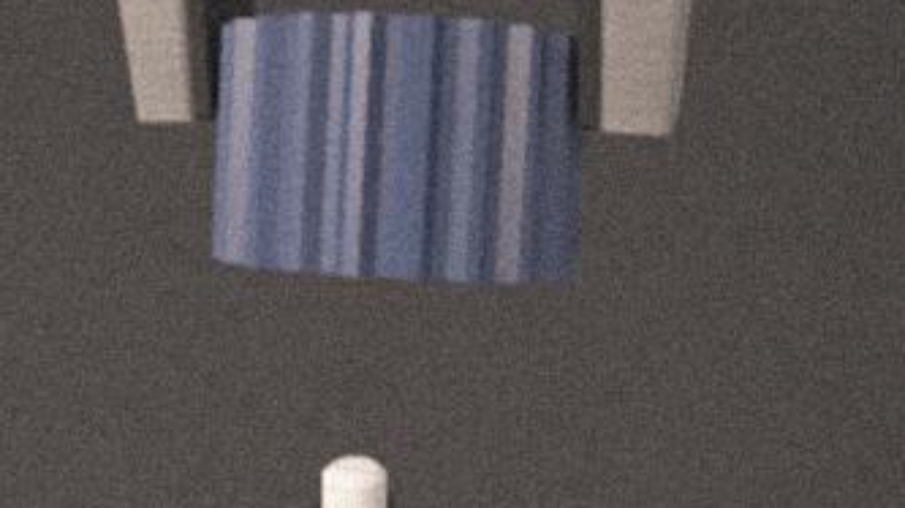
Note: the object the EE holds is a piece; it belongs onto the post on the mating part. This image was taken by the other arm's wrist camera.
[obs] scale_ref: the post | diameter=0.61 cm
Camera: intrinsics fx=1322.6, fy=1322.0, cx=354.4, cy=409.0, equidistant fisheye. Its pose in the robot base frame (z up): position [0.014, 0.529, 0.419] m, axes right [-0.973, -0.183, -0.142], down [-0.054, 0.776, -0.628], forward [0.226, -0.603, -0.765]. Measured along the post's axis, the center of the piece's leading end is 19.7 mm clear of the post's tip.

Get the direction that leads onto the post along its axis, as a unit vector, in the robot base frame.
[0.03, 0.52, -0.86]
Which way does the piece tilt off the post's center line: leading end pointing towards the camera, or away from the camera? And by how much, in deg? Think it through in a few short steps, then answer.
If it were straight, the piece would be seen about 76° from end-on
It's seen about 86° from end-on
Its tail end leans 86 - 76 = 10° away from the camera, so its leading end points towards the camera
=> Towards, 10 degrees
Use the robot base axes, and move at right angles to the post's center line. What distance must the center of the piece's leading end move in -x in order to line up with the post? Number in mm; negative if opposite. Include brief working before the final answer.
Move right ≈ -3.8 mm, along [-0.98, -0.17, -0.13]
Move away from the camera ≈ -1.9 mm, along [0.21, -0.84, -0.50]
x: -3.8 × -0.98 + -1.9 × 0.21 = 3.3 mm
=> -3.3
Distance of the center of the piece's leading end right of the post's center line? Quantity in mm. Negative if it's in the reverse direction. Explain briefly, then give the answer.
Leading end at [395, 264], post at [354, 465]
Gap along the axis ≈ 19.7 mm
Pushed straight on, it lands at [393, 458]
Its miss has a component of 38.3 px right
Scale that way ≈ 10.2 px/mm
Offset = 38.3 / 10.2 = 3.8 mm
=> 3.8
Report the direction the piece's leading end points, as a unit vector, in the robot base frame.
[0.04, 0.66, -0.75]
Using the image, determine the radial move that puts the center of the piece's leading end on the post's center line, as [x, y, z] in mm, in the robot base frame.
[3.3, 2.2, 1.4]
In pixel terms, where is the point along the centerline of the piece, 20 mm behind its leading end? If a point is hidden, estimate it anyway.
[406, 52]
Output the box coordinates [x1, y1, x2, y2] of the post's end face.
[333, 457, 376, 474]
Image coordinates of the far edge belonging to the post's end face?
[355, 457]
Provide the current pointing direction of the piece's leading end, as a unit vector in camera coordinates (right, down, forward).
[-0.05, 0.98, 0.18]
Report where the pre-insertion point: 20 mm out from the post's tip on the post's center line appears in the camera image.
[354, 266]
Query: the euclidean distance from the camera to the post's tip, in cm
12.9 cm
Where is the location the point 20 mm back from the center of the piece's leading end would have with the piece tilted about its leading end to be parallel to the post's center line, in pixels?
[396, 51]
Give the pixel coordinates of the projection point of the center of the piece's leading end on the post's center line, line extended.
[354, 269]
